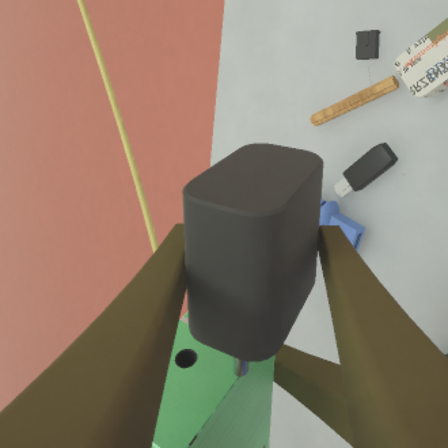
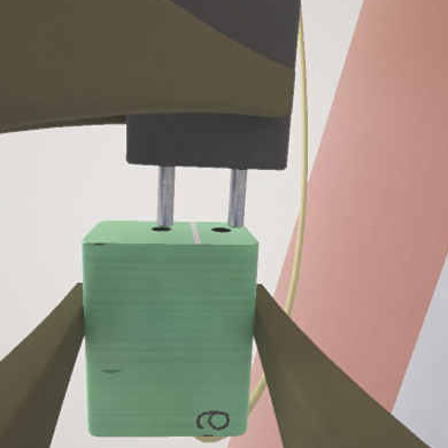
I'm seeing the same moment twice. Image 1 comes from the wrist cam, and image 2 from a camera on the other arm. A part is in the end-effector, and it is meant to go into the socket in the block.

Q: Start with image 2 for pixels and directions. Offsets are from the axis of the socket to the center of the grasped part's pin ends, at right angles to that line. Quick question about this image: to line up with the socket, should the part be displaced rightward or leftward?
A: It should be displaced leftward.

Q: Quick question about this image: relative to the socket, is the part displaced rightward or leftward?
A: It's displaced rightward.

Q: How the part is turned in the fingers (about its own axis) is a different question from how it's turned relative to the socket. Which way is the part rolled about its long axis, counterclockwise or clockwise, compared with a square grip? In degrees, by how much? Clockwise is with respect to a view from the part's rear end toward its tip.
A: clockwise, 26°

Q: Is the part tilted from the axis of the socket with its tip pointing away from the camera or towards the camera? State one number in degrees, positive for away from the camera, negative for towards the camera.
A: -2

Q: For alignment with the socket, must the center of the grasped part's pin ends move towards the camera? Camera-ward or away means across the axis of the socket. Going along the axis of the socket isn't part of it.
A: no

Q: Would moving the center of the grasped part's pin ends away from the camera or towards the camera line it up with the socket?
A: away

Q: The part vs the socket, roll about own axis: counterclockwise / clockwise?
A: counterclockwise

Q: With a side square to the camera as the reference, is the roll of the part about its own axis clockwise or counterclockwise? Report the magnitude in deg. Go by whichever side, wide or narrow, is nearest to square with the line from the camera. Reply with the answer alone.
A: counterclockwise, 11°

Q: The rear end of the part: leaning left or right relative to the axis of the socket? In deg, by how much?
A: right, 1°
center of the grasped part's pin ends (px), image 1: (256, 344)
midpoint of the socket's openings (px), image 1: (206, 335)
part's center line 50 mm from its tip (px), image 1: (259, 189)
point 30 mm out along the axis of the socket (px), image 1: (205, 255)
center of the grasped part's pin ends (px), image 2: (200, 226)
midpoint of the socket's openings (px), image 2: (191, 229)
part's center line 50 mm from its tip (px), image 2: (210, 25)
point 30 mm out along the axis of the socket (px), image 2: (193, 132)
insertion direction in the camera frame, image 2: [-0.02, 0.98, 0.18]
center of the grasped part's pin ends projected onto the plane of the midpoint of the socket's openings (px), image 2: (200, 245)
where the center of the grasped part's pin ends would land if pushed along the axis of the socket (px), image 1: (255, 358)
